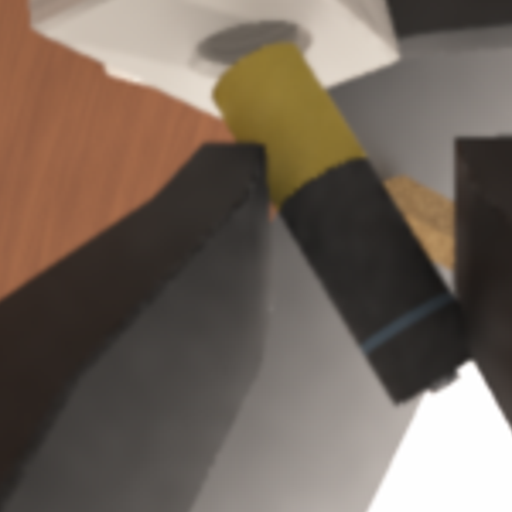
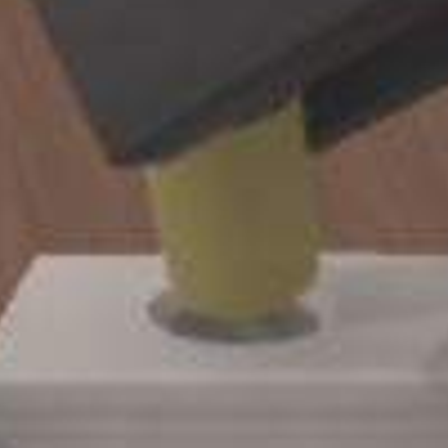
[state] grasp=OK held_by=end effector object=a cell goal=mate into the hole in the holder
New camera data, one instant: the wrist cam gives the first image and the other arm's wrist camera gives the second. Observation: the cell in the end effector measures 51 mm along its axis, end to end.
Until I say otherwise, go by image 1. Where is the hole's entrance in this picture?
[250, 51]
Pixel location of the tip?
[254, 71]
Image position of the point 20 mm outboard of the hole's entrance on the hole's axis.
[277, 183]
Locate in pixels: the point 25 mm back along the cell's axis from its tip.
[344, 220]
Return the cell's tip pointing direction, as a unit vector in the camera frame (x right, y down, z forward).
[-0.52, -0.82, 0.24]
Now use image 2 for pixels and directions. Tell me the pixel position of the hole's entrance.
[243, 307]
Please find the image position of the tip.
[244, 274]
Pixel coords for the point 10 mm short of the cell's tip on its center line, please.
[230, 185]
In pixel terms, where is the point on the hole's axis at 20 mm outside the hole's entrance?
[241, 101]
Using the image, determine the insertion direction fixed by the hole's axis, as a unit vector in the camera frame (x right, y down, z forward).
[0.00, 0.90, 0.43]
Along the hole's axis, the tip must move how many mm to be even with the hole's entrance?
3 mm
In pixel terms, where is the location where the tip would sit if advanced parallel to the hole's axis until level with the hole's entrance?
[244, 307]
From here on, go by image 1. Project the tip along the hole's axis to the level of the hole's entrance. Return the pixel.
[249, 51]
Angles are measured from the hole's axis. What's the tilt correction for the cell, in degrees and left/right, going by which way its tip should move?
18° right
